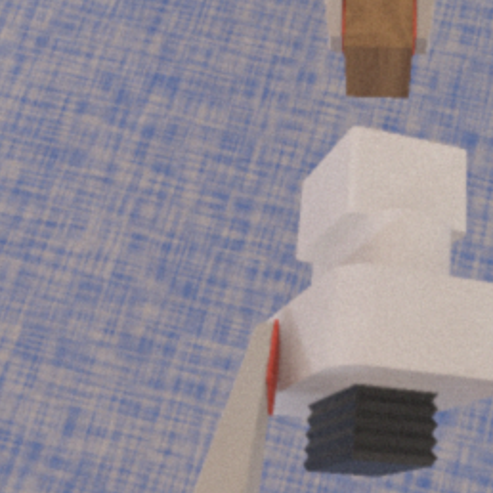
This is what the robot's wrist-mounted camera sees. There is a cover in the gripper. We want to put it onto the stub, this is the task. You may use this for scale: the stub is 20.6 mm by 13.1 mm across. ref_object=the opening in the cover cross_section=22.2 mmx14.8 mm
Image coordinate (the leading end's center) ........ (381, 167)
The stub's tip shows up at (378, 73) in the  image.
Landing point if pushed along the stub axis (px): (383, 66)

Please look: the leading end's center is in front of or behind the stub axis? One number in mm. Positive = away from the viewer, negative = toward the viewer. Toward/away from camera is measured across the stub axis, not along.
-2.9
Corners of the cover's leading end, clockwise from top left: (353, 124), (469, 149), (404, 203), (300, 183)

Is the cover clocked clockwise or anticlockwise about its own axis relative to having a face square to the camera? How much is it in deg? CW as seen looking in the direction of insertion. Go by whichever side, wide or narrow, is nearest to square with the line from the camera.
20.8° clockwise
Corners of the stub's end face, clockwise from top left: (343, 45), (413, 47), (408, 98), (346, 96)
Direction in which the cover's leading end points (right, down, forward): [0.04, -0.90, 0.43]

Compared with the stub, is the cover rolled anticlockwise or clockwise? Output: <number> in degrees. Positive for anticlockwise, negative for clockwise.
-21.3

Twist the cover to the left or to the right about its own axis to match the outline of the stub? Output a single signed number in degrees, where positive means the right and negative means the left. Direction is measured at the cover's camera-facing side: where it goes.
-21.3

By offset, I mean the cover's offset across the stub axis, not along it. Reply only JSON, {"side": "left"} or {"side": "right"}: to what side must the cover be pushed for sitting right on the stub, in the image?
{"side": "left"}

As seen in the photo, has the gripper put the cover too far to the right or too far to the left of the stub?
It has put it too far to the right.
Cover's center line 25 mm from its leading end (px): (374, 298)

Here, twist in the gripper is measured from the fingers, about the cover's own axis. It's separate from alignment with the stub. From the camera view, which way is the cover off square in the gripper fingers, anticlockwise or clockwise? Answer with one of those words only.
clockwise

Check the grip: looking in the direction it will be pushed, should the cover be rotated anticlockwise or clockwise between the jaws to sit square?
It should be rotated anticlockwise between the jaws.
